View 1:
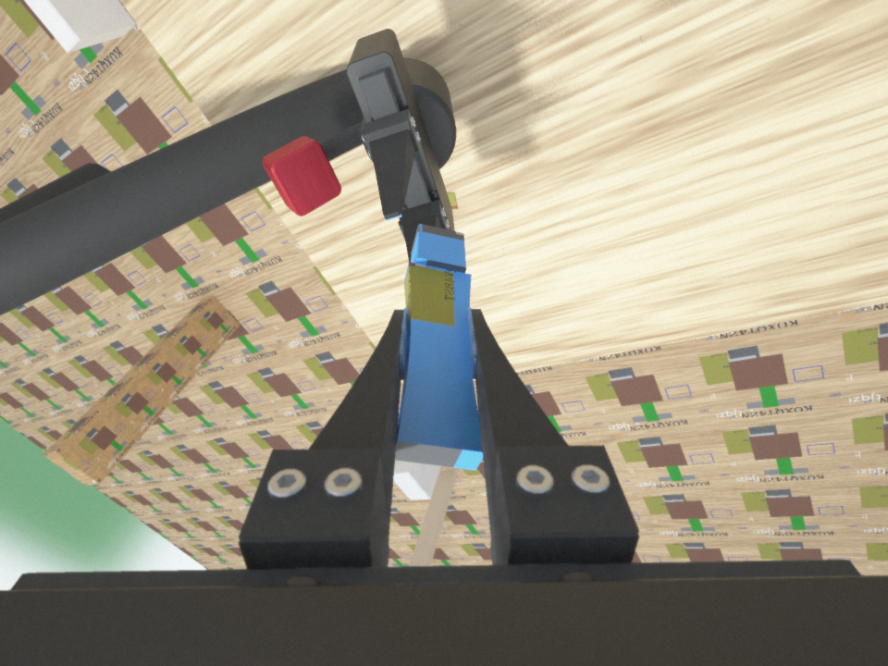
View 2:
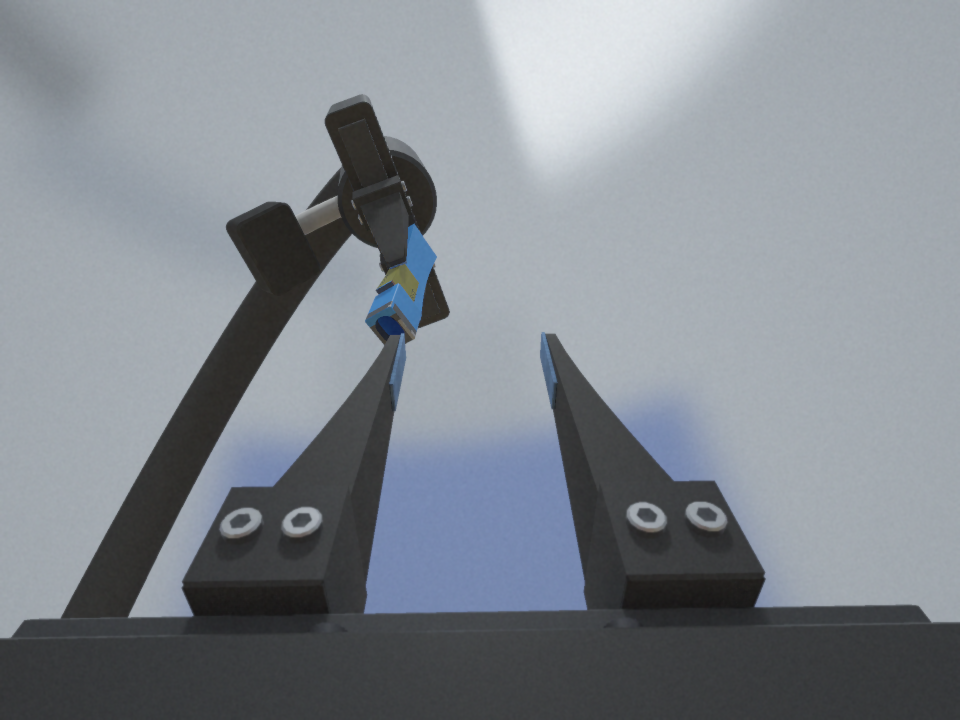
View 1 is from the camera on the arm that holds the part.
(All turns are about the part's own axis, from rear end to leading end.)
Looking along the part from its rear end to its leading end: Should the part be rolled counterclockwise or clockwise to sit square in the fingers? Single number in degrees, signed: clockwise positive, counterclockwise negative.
-14.4
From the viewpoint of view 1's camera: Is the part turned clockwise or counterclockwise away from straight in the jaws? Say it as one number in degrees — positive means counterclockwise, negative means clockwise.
-14.4
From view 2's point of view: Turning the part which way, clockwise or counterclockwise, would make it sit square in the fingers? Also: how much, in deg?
14.4° clockwise
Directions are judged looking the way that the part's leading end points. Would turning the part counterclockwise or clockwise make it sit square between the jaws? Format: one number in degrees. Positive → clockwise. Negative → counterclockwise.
-14.4
